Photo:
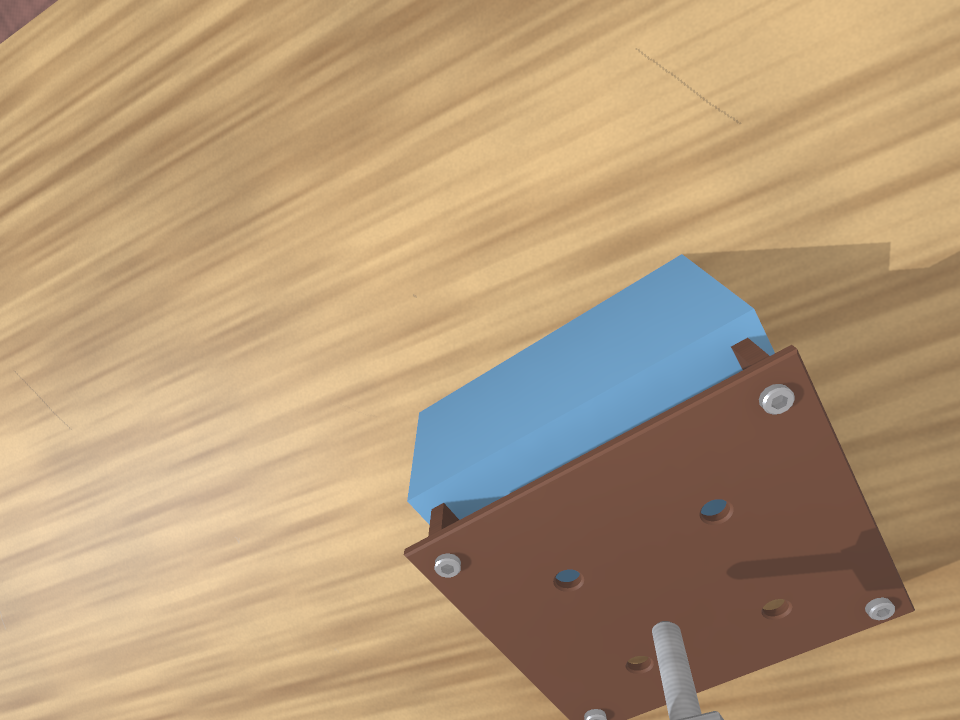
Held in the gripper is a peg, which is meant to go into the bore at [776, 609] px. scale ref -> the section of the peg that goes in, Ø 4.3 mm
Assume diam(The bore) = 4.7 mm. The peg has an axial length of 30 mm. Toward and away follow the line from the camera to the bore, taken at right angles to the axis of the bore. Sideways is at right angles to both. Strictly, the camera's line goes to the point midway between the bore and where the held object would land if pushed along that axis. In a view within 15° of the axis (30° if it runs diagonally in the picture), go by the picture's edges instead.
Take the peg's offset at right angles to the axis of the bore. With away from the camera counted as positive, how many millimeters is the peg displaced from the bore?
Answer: -18.6 mm

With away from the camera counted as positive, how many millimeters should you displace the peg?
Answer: 18.6 mm

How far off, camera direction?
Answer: 18.6 mm too close to the camera.

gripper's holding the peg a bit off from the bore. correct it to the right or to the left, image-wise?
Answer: to the right

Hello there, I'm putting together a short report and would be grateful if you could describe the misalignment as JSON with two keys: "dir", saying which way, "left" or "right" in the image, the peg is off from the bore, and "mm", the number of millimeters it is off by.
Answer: {"dir": "left", "mm": 18.1}

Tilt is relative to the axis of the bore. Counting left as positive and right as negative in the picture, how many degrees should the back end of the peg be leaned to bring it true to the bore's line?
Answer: -6°
